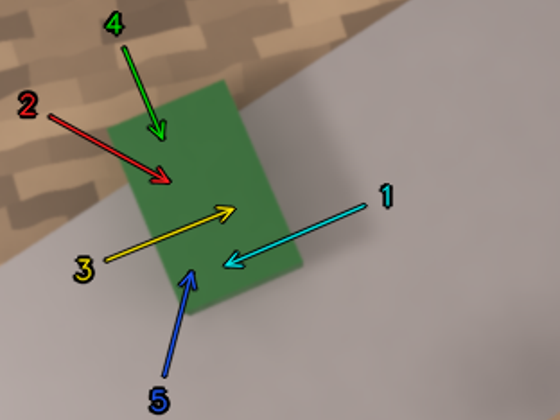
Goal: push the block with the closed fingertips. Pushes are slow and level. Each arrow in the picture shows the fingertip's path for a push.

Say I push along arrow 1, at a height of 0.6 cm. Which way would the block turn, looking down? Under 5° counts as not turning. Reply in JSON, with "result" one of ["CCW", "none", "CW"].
{"result": "CW"}
